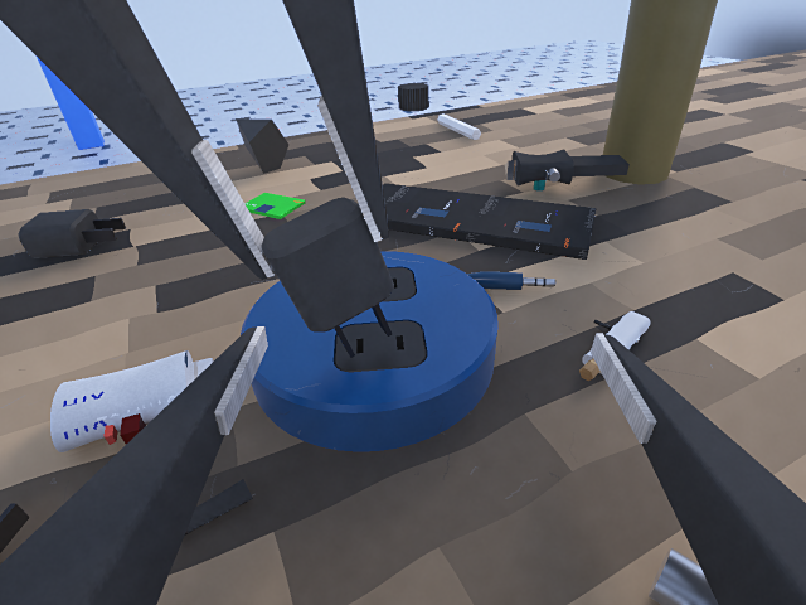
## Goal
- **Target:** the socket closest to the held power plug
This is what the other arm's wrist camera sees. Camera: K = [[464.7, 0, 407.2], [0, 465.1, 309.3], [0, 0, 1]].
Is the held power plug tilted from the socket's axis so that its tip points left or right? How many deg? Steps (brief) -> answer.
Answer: Tip at (368, 341)
30 mm back along its center line: (328, 260)
If it were straight, that would be at (358, 255)
The difference has a component of 31.2 px left
At about 3.79 px/mm, that's 31.2 / 3.79 = 8.2 mm
Its upper end leans asin(8.2 / 30) = 16° that way, so its tip points right
So: Right, 16 degrees
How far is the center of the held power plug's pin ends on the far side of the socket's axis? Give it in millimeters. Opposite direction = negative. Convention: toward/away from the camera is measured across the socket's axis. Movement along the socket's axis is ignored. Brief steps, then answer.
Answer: Tip at (368, 341), socket at (380, 344)
Gap along the axis ≈ 4.6 mm
Pushed straight in, it lands at (369, 352)
Its miss has a component of 7.5 px towards the camera
Scale that way ≈ 2.11 px/mm
Offset = 7.5 / 2.11 = 3.6 mm
So: -3.6
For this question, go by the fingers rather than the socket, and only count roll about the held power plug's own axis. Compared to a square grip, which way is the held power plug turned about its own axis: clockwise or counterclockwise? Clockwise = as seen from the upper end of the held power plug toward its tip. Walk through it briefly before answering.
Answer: Across its tip, its midline runs from (348, 353) to (388, 330)
Square in the fingers, that would run from (346, 348) to (390, 334)
So it's rolled about 21° counterclockwise
So: Counterclockwise
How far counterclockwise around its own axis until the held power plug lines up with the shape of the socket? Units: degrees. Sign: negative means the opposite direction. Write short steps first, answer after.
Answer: Across its tip, its midline runs from (348, 353) to (388, 330)
Matched to the socket, that would run from (346, 348) to (390, 334)
So it's rolled about 21° counterclockwise
So: -21
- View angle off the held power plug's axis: 53 degrees
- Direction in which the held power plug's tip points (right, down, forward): [0.31, 0.75, 0.58]
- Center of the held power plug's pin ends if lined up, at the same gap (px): (378, 332)
